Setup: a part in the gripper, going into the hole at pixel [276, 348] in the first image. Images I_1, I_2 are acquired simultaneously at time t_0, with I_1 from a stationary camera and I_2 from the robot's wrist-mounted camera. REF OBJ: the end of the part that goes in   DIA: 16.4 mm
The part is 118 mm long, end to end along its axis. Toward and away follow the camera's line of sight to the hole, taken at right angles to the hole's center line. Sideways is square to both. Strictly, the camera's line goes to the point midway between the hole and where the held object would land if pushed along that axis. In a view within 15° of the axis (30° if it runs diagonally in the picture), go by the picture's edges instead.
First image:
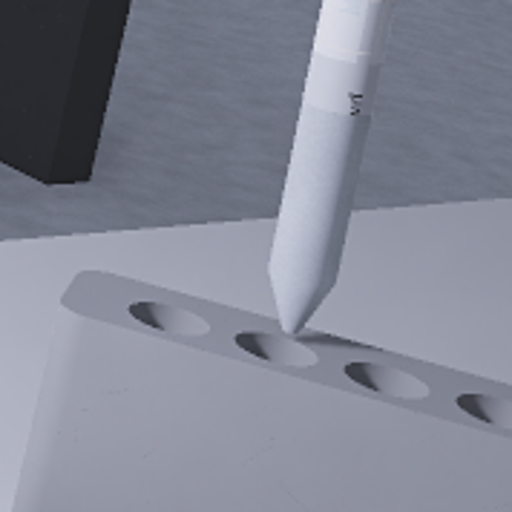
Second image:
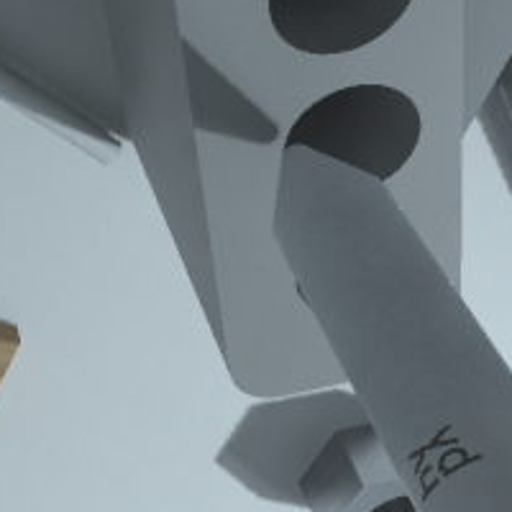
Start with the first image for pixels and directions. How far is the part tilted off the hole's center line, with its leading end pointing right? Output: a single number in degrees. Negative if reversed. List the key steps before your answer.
Leading end at (290, 330)
50 mm back along its center line: (330, 138)
If it were straight, that would be at (340, 140)
The difference has a component of 9.7 px left
At about 4.32 px/mm, that's 9.7 / 4.32 = 2.2 mm
Its rear end leans asin(2.2 / 50) = 3° that way, so its leading end points right
Answer: 3
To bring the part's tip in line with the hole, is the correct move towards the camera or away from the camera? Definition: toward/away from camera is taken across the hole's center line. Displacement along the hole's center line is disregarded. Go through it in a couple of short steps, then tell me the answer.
The first image: leading end at (290, 330), hole at (276, 348)
The second image: leading end at (295, 155), hole at (351, 141)
Let g be the gap along the axis, d the offset away from the first image's camera, and s the offset to the right in the first image
s ≈ 2.2 mm
In the first image it looks 5.3 mm out along the axis: 0.95 g + 0.32 d = 5.3
In the second image it looks -7.6 mm across the axis (right is positive): -0.93 d + 0.37 s = -7.6
Solving: g = 2.5 mm, d = 9.0 mm
Answer: Towards
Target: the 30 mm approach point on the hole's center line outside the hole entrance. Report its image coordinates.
(305, 234)
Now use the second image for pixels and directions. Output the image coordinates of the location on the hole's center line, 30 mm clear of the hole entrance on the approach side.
(437, 265)
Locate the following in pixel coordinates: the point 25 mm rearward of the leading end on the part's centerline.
(360, 264)
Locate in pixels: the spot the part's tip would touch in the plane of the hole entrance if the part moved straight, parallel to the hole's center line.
(289, 146)
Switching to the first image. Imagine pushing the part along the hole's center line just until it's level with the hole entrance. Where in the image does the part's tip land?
(288, 340)
